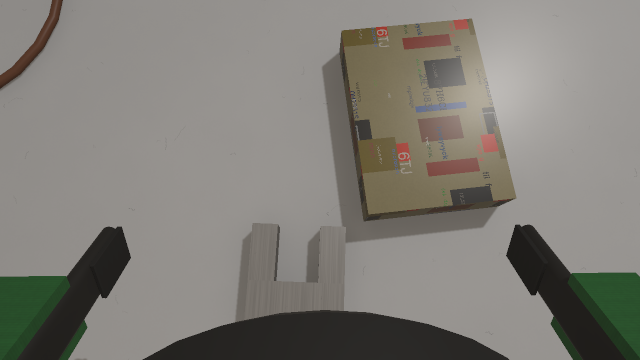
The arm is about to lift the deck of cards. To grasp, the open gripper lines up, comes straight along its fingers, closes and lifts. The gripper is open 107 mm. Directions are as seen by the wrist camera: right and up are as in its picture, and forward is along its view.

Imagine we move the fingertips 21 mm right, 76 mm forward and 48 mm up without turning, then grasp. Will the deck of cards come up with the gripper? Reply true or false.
false

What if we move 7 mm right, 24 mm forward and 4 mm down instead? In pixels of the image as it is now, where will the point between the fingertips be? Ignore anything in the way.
[339, 241]

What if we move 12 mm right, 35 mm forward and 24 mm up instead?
[351, 161]

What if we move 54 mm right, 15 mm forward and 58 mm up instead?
[490, 49]

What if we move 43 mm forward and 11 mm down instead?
[319, 253]

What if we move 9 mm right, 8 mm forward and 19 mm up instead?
[350, 174]

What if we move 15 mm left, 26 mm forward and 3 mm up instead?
[276, 219]

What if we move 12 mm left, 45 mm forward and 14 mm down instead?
[288, 258]
